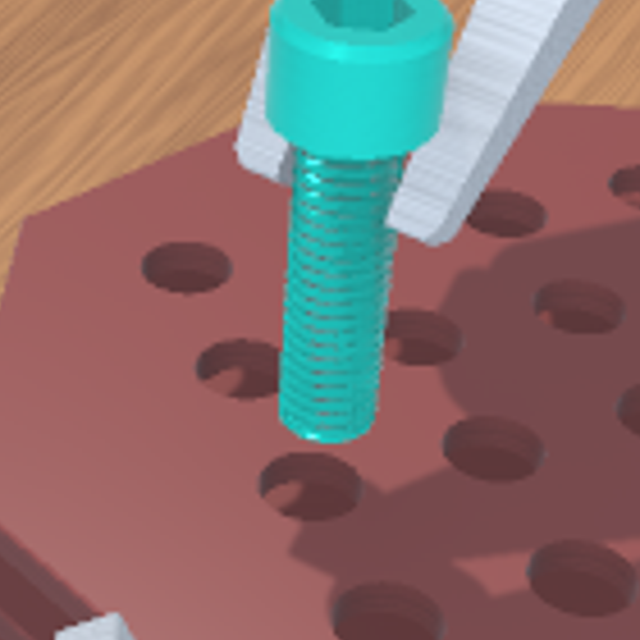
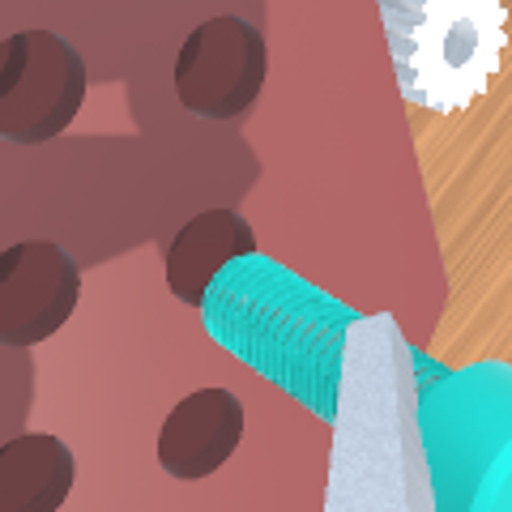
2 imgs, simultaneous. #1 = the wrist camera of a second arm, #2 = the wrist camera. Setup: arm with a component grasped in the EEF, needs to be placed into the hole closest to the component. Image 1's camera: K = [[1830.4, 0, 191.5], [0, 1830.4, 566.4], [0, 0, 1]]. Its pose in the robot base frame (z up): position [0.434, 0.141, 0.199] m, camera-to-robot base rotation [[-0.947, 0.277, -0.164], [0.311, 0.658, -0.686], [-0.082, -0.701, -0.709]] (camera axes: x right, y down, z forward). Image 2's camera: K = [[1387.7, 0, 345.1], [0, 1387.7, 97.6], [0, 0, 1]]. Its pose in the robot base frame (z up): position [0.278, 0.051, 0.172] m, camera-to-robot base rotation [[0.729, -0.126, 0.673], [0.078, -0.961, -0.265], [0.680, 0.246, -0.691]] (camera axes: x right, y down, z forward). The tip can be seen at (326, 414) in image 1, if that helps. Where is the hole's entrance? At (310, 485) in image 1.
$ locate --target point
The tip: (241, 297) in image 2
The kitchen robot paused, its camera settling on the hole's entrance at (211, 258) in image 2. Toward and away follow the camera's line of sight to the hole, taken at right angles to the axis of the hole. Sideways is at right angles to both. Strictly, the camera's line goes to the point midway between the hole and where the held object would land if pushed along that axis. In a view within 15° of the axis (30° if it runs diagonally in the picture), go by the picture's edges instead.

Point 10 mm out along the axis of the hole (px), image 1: (316, 422)
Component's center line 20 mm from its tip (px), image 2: (341, 365)
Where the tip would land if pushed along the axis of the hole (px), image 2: (198, 268)
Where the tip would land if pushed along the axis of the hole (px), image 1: (320, 477)

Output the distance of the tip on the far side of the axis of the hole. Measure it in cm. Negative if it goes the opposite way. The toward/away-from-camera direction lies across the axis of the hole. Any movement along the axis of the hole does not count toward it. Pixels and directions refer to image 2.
-0.1
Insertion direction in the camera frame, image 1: [-0.02, 0.73, 0.69]
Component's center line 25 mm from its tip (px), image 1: (342, 236)
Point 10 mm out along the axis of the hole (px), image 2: (255, 286)

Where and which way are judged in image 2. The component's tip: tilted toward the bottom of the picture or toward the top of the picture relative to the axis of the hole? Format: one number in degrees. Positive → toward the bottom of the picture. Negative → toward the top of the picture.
0

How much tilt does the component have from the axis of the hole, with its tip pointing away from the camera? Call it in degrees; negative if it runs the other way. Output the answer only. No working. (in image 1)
0
